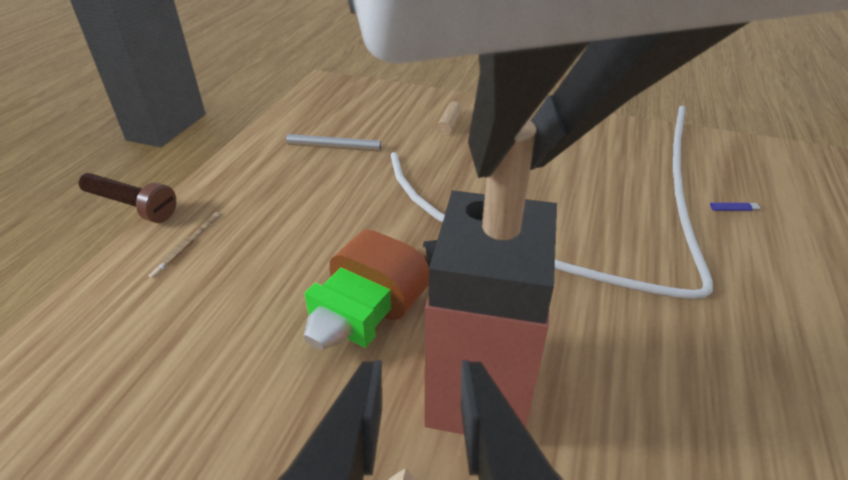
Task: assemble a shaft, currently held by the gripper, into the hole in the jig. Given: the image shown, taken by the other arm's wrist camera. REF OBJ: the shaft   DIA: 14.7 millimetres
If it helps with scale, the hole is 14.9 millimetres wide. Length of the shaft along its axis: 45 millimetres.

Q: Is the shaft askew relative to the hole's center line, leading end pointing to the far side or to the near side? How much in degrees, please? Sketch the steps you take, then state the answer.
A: If it were straight, the shaft would be seen about 52° from end-on
It's seen about 46° from end-on
Its upper end leans 52 - 46 = 6° to the near side, so its leading end points to the far side
Answer: 6° to the far side
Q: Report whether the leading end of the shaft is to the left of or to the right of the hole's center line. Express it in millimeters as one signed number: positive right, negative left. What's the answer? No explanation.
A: 9.0
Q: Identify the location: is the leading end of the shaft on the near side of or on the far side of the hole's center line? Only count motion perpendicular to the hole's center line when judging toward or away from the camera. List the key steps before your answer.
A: Leading end at (501, 226), hole at (481, 210)
Gap along the axis ≈ 19.9 mm
Pushed straight in, it lands at (497, 264)
Its miss has a component of 52.0 px to the near side
Scale that way ≈ 1.47 px/mm
Offset = 52.0 / 1.47 = 35.4 mm
Answer: near side
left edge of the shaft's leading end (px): (482, 224)
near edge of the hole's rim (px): (480, 220)
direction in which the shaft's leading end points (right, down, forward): [0.02, 0.70, 0.71]
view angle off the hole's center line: 53°
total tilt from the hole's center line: 5°
